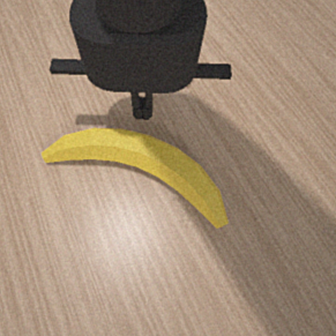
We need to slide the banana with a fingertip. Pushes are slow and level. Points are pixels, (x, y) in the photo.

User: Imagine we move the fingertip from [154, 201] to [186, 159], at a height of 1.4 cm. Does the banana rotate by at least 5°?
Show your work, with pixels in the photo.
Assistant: In the photo, it goes mostly up.
The center of mass is at [140, 159].
The push's line passes right of the center of mass.
Pushing up, right of the center of mass, turns it counterclockwise.
Answer: Yes
